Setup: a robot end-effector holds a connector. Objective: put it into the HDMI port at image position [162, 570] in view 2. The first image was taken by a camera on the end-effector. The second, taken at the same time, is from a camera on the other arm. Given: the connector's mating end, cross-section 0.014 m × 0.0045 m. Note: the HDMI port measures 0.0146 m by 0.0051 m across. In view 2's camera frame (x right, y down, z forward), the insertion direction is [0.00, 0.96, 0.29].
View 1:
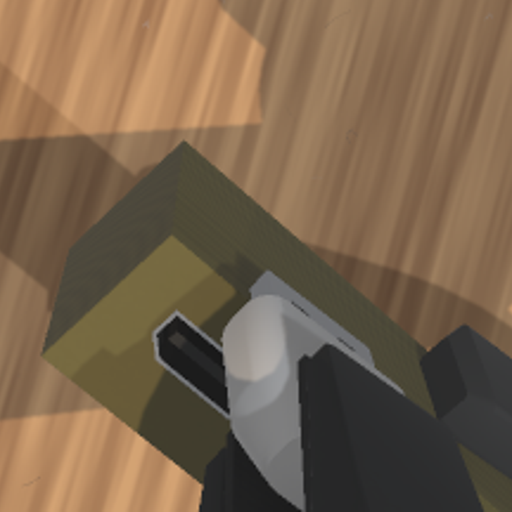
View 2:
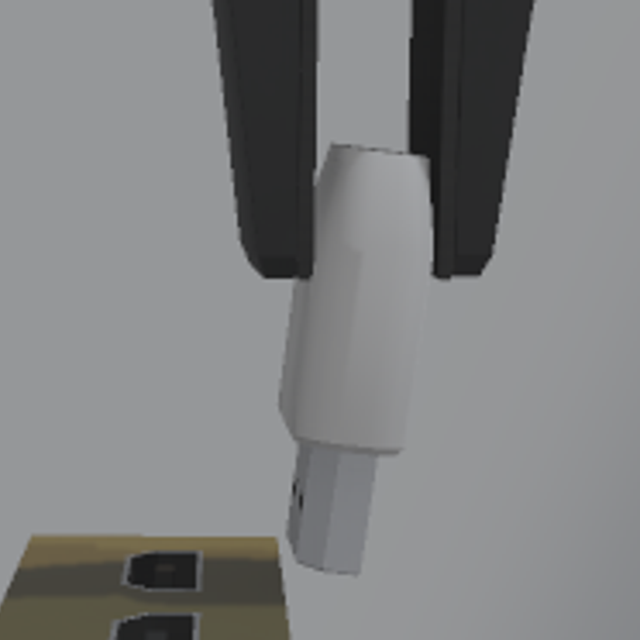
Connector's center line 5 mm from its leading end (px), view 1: (309, 348)
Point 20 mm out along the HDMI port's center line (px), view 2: (161, 299)
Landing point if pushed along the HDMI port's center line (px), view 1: (303, 314)
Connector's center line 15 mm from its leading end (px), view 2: (349, 350)
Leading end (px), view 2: (320, 553)
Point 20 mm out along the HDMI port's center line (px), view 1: (202, 506)
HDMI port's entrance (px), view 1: (211, 372)
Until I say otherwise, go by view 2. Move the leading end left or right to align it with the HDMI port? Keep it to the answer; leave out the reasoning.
Left
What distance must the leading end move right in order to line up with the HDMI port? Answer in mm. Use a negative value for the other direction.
-11.7
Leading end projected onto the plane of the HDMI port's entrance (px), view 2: (319, 576)
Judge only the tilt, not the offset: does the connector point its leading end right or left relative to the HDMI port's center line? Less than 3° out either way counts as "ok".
Left
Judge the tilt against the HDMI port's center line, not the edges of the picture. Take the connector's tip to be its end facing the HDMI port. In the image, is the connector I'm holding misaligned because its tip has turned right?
No
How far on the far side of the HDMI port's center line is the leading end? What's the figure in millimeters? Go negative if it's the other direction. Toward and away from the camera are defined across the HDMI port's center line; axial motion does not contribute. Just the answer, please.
-1.9
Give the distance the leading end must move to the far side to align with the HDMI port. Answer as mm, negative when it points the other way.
1.9
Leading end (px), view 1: (303, 323)
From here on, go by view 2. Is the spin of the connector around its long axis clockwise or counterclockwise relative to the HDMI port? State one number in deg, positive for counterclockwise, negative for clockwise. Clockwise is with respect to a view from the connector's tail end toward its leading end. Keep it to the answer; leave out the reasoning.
2
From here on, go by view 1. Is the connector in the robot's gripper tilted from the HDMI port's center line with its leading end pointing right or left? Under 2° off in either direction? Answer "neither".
Left
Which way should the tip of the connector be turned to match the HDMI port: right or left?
Right
